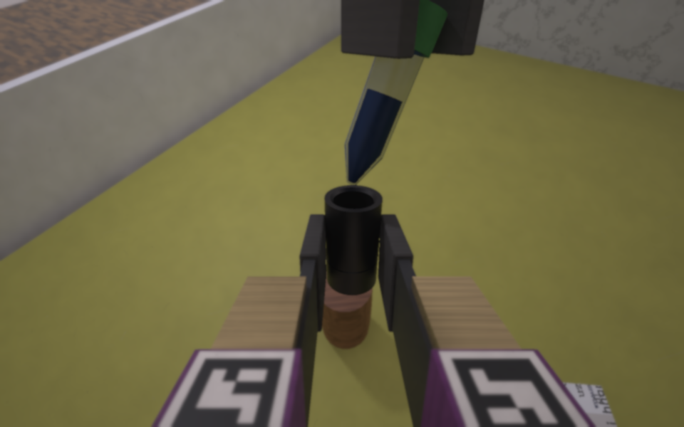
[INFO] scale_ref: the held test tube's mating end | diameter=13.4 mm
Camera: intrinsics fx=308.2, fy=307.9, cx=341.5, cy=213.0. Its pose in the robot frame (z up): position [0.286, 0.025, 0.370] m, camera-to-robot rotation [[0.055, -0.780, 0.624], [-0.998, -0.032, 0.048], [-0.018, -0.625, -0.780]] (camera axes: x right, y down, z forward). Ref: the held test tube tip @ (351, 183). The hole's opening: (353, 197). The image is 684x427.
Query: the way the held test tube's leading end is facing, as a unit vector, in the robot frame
[-0.41, 0.32, -0.85]
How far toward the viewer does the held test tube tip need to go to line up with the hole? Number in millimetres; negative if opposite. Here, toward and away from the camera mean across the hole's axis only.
2
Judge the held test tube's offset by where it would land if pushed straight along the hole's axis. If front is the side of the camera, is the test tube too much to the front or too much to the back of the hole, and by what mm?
Too much to the back, 2 mm.
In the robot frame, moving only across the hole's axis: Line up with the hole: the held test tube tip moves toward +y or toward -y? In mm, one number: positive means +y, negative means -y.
-1
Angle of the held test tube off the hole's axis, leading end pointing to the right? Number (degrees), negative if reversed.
-18.7
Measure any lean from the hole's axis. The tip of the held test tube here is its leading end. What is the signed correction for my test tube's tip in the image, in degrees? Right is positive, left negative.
18.7°
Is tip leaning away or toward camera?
toward
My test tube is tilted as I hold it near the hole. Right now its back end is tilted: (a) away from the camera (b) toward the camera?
a
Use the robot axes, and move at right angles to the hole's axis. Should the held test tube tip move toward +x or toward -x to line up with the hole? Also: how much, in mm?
-x, 2 mm
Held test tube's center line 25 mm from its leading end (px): (378, 112)
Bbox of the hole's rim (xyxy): [333, 188, 373, 207]
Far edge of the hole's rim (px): (353, 188)
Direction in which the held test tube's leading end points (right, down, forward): [-0.33, 0.85, 0.42]
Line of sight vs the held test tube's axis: 70.9 deg
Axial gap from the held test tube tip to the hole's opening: 4 mm
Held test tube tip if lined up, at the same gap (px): (353, 186)
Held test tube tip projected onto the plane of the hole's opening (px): (351, 194)
